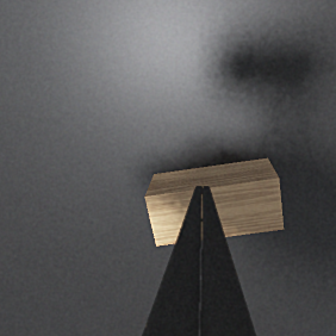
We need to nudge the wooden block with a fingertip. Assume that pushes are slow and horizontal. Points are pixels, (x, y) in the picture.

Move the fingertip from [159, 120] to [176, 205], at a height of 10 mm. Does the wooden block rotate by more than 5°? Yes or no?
Yes
